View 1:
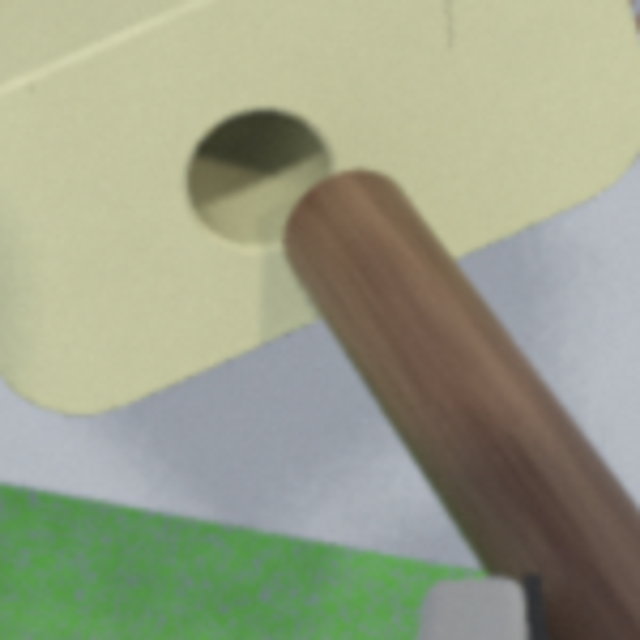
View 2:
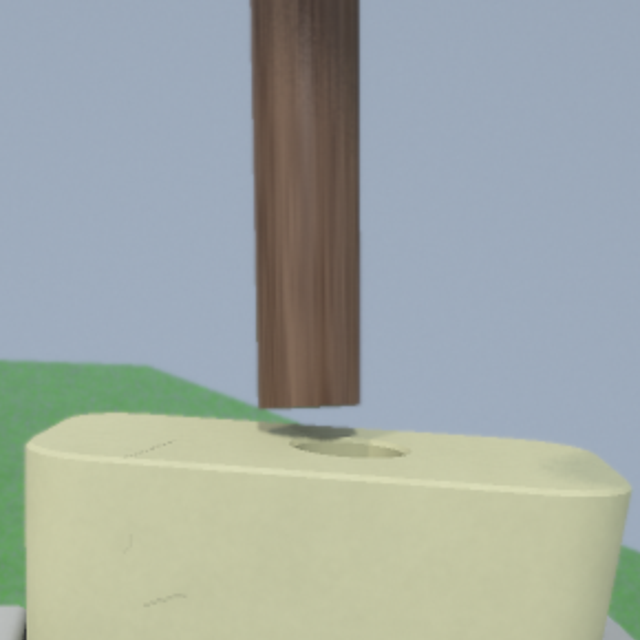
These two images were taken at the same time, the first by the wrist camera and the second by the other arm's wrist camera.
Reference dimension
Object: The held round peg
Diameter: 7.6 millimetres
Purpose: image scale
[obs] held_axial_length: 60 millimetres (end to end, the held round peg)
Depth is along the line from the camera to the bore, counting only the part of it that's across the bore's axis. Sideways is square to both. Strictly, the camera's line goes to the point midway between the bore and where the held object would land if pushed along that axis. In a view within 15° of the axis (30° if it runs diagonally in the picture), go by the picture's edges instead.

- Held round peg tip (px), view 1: (347, 231)
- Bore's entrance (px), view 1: (260, 182)
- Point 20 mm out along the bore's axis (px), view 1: (337, 362)
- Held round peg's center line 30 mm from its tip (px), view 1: (583, 572)
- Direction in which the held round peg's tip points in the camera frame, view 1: [-0.38, -0.64, 0.66]
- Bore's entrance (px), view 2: (349, 446)
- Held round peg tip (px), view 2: (308, 407)
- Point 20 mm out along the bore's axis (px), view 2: (381, 139)
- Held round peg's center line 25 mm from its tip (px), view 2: (304, 43)
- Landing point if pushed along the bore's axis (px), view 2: (306, 435)
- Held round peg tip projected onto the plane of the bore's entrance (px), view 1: (339, 214)
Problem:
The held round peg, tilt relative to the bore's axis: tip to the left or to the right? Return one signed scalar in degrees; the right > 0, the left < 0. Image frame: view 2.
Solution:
6
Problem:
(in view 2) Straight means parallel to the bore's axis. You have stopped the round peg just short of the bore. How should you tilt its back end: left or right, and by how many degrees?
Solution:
Right, 6°
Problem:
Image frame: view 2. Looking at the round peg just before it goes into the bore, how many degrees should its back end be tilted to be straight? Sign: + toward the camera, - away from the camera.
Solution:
+9°
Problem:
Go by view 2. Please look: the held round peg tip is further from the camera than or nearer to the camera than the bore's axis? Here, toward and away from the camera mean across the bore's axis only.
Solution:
Further
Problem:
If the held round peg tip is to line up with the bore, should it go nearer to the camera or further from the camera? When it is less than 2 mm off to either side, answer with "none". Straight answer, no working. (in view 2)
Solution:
Nearer
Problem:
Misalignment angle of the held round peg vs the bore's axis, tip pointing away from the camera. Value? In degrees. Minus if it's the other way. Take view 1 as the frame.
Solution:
-9
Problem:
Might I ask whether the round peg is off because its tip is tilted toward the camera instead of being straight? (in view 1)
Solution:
Yes
